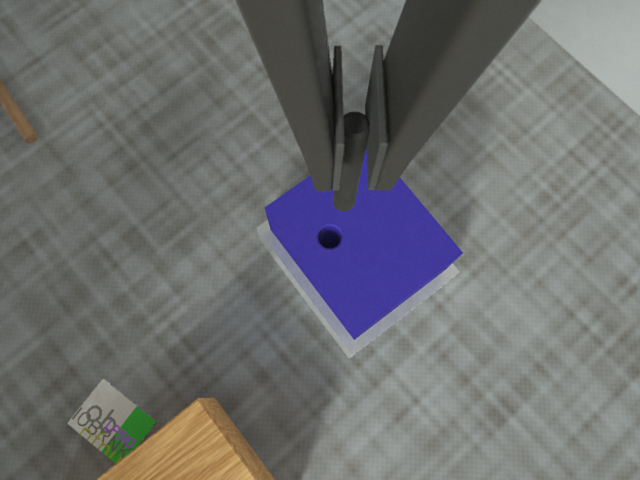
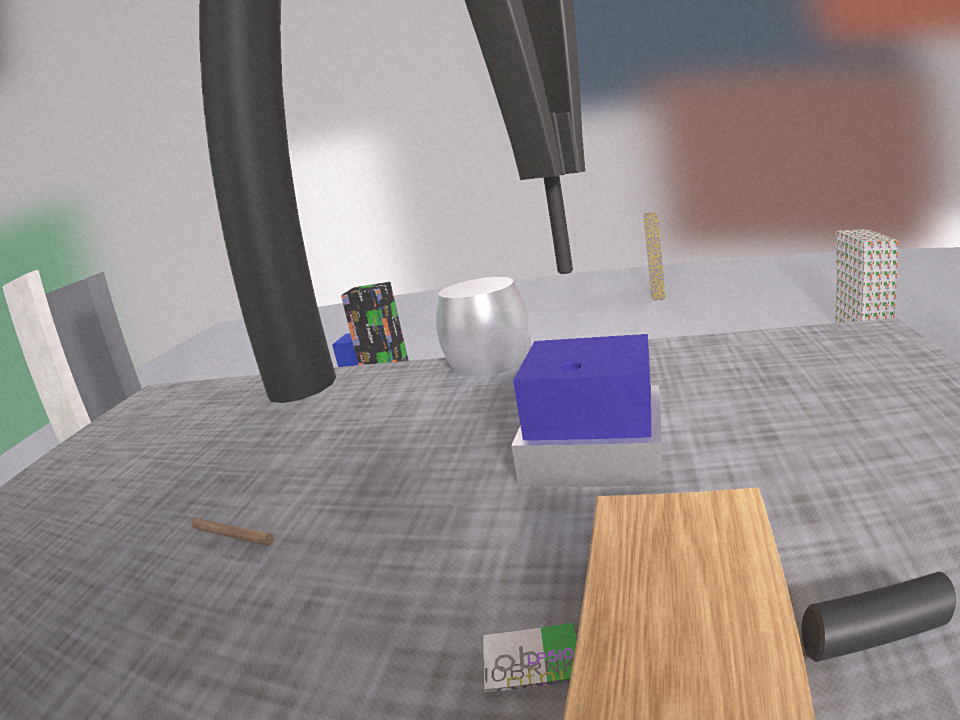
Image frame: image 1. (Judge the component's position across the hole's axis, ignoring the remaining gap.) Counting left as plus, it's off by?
-3.4 mm
